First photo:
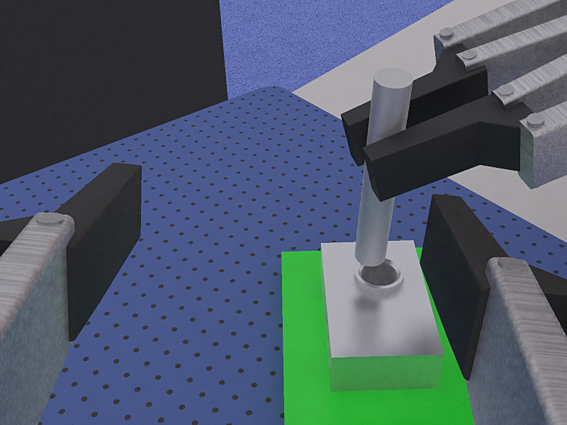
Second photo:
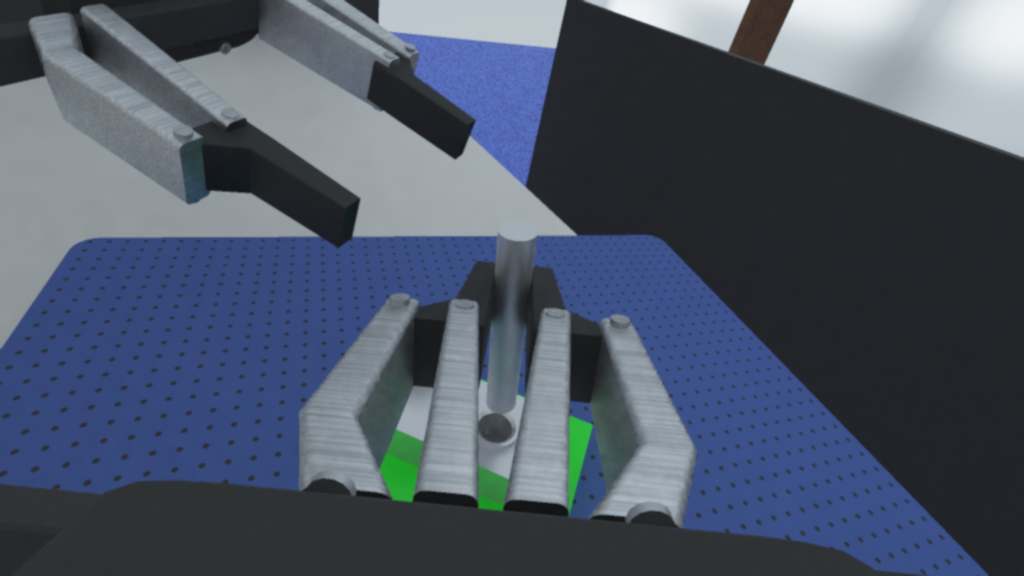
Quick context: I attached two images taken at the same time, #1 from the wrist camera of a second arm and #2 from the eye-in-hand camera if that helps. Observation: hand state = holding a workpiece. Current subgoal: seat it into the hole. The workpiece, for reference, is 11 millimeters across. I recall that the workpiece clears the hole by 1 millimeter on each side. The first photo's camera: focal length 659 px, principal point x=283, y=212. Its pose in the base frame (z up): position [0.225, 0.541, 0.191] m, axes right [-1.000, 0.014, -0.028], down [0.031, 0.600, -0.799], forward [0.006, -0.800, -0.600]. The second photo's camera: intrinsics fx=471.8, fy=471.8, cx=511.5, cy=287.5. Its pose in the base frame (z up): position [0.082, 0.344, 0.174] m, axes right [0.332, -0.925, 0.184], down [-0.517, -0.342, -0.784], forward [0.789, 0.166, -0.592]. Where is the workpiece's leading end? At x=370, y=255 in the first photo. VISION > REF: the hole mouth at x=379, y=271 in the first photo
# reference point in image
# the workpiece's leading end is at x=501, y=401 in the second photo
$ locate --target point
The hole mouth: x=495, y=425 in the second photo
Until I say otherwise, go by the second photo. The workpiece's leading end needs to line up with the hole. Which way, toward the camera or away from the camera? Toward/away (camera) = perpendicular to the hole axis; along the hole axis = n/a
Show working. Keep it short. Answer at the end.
The second photo: tip at x=501, y=401, hole at x=495, y=425
The first photo: tip at x=370, y=255, hole at x=379, y=271
Let g be the gap along the axis, d the offset away from the second photo's camera, and s the offset to the right in the second photo
s ≈ -0.4 mm
In the second photo it looks 8.6 mm out along the axis: 0.61 g + 0.79 d = 8.6
In the first photo it looks 5.5 mm out along the axis: 0.75 g - 0.22 d + 0.63 s = 5.5
Solving: g = 8.9 mm, d = 4.0 mm
Answer: Toward
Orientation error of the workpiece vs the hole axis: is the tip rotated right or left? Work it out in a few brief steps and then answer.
Tip at x=501, y=401
50 mm back along its center line: x=511, y=294
If it were straight, that would be at x=528, y=297
The difference has a component of 17.3 px left
At about 3.26 px/mm, that's 17.3 / 3.26 = 5.3 mm
Its back end leans asin(5.3 / 50) = 6° that way, so its tip points right
Answer: Right
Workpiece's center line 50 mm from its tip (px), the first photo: x=385, y=142
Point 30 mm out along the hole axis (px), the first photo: x=384, y=205
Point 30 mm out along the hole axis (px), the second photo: x=510, y=370
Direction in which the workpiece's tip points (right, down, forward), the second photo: [-0.08, 0.80, 0.59]
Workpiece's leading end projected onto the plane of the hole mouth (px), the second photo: x=497, y=416
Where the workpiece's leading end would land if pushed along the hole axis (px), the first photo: x=368, y=273
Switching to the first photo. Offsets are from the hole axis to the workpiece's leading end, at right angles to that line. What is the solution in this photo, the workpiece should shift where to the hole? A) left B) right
B
